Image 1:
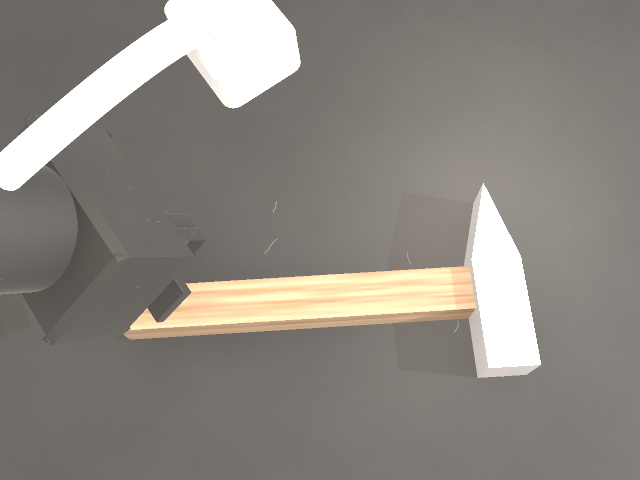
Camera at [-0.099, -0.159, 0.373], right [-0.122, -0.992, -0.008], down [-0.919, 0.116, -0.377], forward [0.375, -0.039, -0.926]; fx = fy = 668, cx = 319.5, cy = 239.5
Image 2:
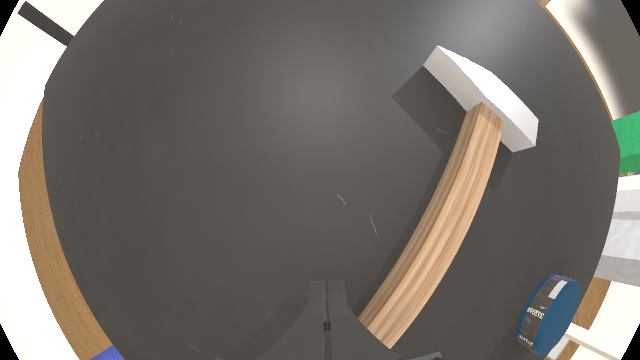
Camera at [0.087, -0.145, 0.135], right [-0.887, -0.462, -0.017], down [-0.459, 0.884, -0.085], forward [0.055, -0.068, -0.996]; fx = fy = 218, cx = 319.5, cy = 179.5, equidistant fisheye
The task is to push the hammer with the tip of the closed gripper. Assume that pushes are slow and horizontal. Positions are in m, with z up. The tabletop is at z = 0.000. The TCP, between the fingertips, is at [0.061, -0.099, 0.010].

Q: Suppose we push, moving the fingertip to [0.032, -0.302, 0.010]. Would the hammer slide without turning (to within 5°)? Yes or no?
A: No
